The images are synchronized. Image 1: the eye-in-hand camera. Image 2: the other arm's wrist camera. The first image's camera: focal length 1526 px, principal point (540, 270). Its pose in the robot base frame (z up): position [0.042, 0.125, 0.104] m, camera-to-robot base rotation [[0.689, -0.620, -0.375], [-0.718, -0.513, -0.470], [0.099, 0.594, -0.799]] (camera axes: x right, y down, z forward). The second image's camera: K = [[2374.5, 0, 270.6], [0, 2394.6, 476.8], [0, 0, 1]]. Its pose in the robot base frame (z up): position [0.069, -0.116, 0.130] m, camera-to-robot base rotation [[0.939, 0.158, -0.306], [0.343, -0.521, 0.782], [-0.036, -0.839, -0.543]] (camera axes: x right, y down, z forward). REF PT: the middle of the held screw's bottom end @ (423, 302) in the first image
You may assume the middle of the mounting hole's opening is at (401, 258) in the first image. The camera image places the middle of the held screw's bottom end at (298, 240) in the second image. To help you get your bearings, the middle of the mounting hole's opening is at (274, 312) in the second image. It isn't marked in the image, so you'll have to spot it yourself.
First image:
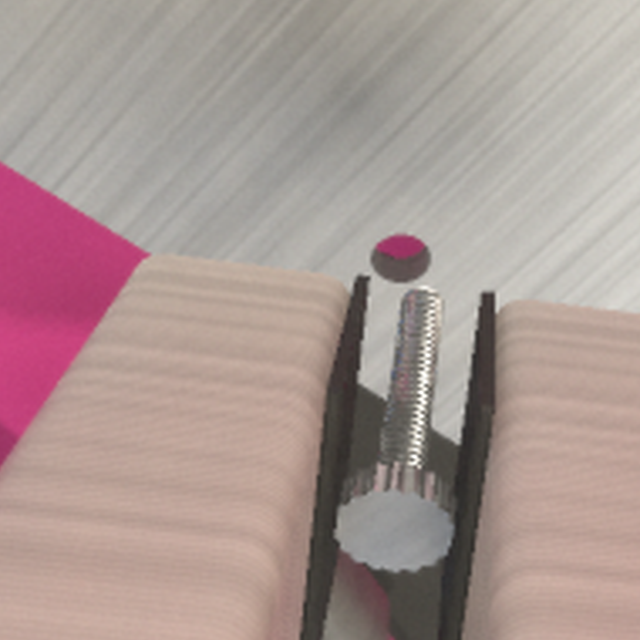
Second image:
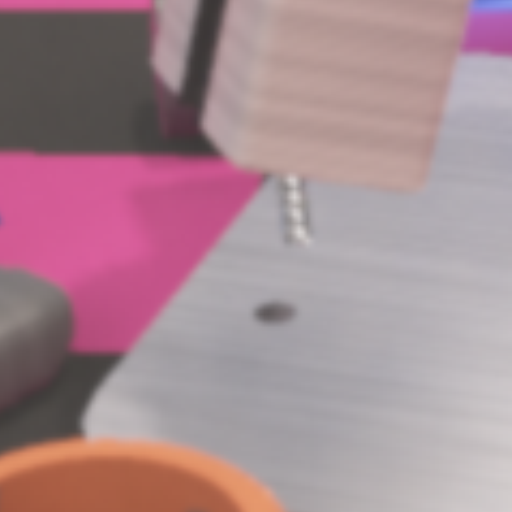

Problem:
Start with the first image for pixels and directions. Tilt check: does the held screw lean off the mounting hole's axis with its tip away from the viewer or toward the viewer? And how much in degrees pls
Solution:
toward, 3°

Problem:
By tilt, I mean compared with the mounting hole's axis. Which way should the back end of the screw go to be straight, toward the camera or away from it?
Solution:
Toward the camera, by 3°.

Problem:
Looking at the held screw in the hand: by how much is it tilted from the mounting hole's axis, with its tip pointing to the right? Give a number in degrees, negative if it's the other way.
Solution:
7

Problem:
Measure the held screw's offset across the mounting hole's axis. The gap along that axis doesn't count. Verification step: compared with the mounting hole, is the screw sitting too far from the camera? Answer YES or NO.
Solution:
NO

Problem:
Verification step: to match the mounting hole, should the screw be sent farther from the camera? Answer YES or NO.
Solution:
YES
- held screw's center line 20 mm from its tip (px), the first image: (394, 525)
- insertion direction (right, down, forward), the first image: [-0.10, -0.59, 0.80]
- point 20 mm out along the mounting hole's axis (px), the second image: (267, 130)
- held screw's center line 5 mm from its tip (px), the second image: (292, 193)
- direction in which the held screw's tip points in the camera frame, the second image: [0.13, 0.88, 0.46]
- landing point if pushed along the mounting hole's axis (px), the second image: (300, 313)
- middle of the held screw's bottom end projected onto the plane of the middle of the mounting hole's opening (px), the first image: (418, 232)
